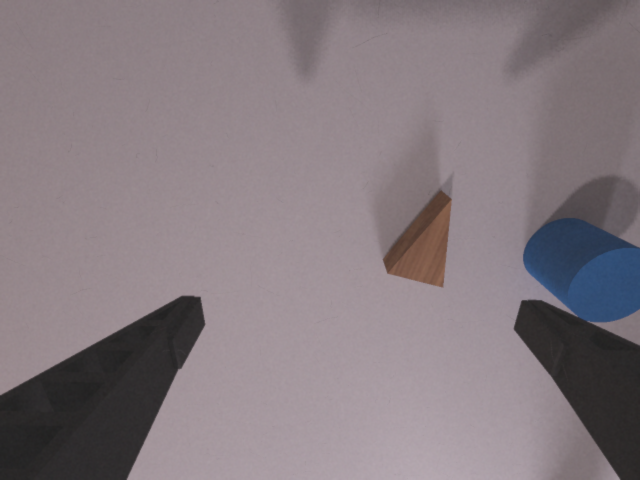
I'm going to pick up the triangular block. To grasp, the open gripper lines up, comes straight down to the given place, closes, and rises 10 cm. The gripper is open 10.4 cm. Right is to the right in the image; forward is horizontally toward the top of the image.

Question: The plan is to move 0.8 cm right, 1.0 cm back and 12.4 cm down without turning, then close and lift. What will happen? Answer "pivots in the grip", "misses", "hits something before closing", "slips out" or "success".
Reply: hits something before closing

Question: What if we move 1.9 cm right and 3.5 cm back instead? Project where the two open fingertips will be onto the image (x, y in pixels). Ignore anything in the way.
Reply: (267, 388) and (546, 393)

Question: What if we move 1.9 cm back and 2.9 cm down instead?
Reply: (232, 306) and (471, 309)

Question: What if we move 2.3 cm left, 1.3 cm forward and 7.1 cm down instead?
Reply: (204, 208) and (406, 209)

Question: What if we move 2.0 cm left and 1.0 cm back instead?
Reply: (152, 333) and (451, 338)
